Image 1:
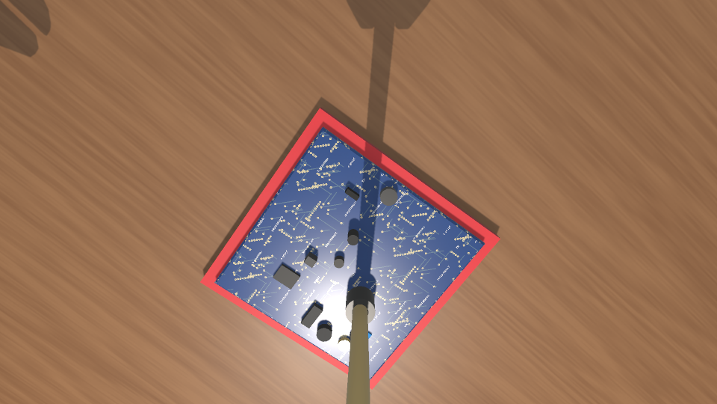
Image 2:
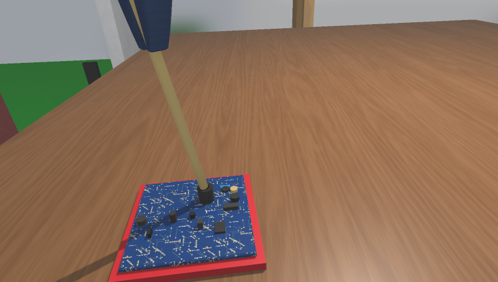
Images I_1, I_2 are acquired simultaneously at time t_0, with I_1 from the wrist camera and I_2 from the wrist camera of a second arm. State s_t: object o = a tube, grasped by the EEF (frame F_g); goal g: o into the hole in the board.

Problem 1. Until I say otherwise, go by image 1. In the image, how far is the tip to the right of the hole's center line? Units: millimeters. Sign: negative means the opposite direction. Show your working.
Tip at (360, 311), hole at (360, 312)
Gap along the axis ≈ 0.7 mm
Pushed straight in, it lands at (360, 310)
Its miss has a component of 0.1 px to the left
Scale that way ≈ 2.34 px/mm
Offset = 0.1 / 2.34 = 0.0 mm
Final answer: 0.0
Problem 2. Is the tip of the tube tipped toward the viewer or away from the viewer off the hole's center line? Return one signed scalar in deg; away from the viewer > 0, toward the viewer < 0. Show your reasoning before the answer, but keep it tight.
Tip at (360, 311)
50 mm back along its center line: (359, 361)
If it were straight, that would be at (360, 387)
The difference has a component of 24.2 px toward the viewer
At about 2.68 px/mm, that's 24.2 / 2.68 = 9.0 mm
Its tail end leans asin(9.0 / 50) = 10° that way, so its tip points away from the viewer
Final answer: 10
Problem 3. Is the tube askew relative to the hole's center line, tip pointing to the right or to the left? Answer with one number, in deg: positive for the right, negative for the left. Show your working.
Tip at (360, 311)
50 mm back along its center line: (359, 361)
If it were straight, that would be at (360, 387)
The difference has a component of 1.2 px to the left
At about 3.1 px/mm, that's 1.2 / 3.1 = 0.4 mm
Its tail end leans asin(0.4 / 50) = 0° that way
Final answer: 0
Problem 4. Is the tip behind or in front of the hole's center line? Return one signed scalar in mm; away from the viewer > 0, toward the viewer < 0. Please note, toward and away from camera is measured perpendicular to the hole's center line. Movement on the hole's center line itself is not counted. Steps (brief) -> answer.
Image 1: tip at (360, 311), hole at (360, 312)
Image 2: tip at (203, 186), hole at (204, 186)
Let g be the gap along the axis, d the offset away from image 1's camera, and s the offset to the right in image 1
s ≈ -0.1 mm
In image 1 it looks -0.3 mm out along the axis: 0.48 g + 0.88 d = -0.3
In image 2 it looks 0.3 mm out along the axis: 0.8 g + 0.3 d + 0.52 s = 0.3
Solving: g = 0.7 mm, d = -0.7 mm
Final answer: -0.7
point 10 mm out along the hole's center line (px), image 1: (360, 324)
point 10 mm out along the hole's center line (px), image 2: (203, 176)
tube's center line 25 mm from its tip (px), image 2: (195, 162)
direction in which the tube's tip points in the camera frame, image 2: [0.17, 0.79, 0.58]
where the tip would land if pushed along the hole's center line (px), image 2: (204, 187)
